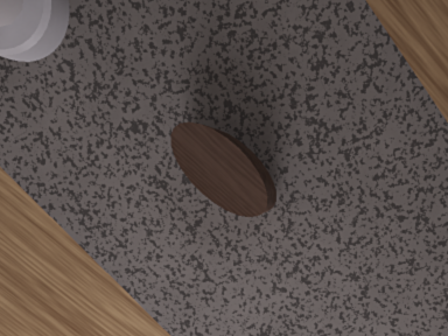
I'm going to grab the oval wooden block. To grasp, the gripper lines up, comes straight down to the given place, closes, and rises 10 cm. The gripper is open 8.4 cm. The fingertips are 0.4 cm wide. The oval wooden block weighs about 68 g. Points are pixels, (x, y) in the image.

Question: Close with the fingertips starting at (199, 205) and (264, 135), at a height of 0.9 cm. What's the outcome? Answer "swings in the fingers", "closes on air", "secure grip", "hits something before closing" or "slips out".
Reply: secure grip
